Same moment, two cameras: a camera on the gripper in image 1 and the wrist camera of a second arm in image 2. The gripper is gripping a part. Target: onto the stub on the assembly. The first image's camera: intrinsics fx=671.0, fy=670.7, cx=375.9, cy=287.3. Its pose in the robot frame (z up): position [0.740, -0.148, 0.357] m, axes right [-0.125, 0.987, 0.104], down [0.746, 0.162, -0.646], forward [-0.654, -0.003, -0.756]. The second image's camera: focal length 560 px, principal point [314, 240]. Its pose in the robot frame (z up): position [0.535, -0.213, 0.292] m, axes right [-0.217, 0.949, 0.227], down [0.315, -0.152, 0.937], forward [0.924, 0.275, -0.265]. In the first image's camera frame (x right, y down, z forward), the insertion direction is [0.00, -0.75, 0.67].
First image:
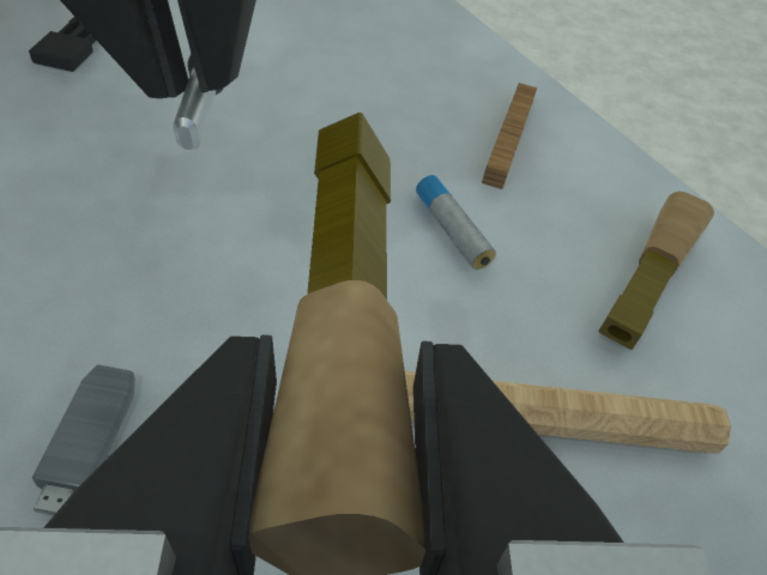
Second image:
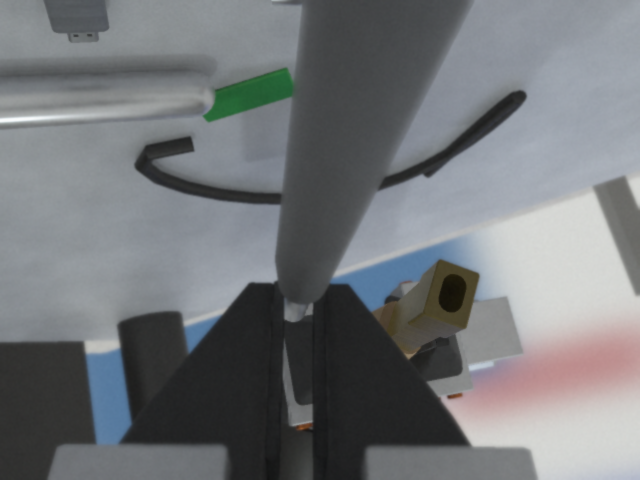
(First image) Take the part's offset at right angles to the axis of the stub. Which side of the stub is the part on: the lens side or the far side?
the lens side
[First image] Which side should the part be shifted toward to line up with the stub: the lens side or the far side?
the far side
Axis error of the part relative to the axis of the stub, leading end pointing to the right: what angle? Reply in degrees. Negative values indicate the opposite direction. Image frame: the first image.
0
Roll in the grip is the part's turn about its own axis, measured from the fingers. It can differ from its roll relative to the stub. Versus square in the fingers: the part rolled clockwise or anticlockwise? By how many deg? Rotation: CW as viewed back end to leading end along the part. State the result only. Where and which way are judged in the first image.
30° anticlockwise
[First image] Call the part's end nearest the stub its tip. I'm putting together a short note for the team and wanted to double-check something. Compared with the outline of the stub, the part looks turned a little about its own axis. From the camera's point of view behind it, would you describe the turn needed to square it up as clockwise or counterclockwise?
Clockwise
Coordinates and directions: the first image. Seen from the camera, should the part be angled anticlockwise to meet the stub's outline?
No
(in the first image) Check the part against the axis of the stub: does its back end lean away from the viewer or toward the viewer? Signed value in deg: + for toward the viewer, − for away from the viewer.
0
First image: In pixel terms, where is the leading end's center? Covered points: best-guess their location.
[355, 145]
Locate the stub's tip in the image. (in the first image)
[185, 138]
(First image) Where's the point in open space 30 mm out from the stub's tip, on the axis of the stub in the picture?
[150, 247]
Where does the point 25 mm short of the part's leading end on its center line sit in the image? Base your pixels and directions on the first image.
[351, 236]
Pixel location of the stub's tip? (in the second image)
[291, 302]
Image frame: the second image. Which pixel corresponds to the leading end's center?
[452, 293]
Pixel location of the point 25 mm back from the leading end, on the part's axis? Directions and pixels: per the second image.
[418, 316]
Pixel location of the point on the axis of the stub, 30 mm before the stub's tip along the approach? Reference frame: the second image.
[284, 328]
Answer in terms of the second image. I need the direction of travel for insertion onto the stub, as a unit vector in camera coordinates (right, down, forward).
[0.10, -0.31, -0.94]
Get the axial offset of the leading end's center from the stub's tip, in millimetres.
3.3
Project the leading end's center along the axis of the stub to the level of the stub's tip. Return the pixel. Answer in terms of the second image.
[458, 289]
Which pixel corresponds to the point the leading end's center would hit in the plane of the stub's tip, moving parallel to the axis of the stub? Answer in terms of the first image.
[355, 134]
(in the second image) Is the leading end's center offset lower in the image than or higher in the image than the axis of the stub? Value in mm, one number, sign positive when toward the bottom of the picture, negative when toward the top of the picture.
-3.3
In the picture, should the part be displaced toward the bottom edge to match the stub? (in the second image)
Yes
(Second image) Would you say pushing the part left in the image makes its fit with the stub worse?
No
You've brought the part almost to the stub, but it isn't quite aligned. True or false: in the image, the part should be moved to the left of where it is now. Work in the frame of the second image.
True
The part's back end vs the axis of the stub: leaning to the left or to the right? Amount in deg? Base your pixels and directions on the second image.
0°
